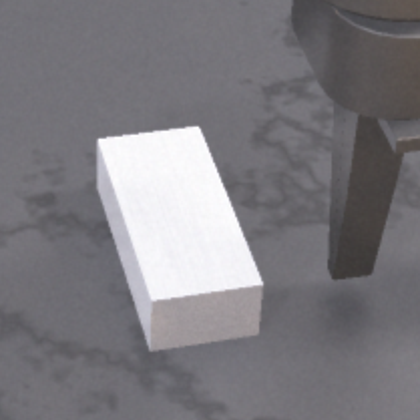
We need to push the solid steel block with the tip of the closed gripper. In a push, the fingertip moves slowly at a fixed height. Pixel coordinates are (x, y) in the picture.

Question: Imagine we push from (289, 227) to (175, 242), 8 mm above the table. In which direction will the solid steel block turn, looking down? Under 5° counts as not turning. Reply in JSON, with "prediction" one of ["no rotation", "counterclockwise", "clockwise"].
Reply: {"prediction": "no rotation"}
